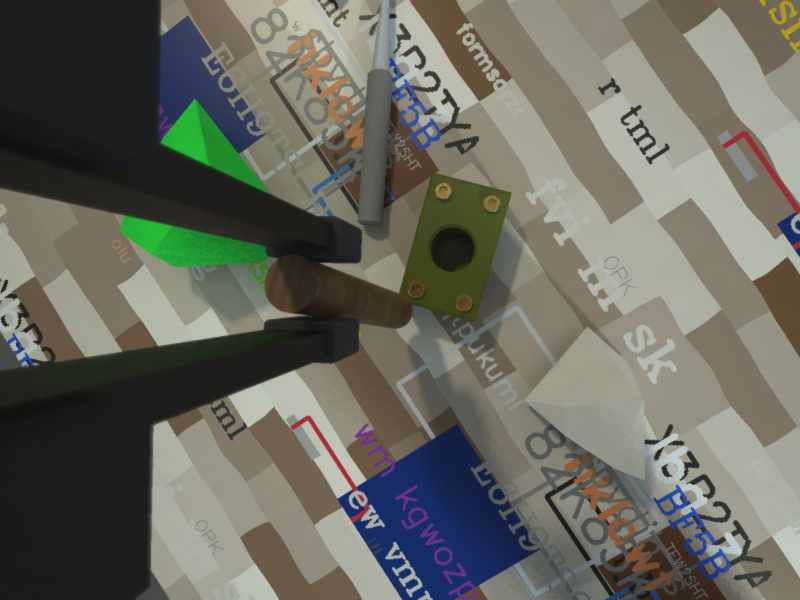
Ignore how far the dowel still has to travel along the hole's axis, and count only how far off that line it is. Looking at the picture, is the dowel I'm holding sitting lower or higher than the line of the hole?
lower
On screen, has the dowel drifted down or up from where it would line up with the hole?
Down
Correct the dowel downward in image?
No
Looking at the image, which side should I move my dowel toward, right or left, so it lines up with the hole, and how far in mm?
Right, 18.9 mm
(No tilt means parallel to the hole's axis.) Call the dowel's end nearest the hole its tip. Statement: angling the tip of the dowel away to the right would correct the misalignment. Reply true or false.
false
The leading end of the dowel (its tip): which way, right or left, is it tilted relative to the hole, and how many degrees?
Right, 10°
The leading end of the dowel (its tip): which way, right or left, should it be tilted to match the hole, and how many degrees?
Left, 10°
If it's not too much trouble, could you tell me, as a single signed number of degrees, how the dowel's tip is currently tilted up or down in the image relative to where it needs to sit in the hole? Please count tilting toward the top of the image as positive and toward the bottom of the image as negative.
-7°
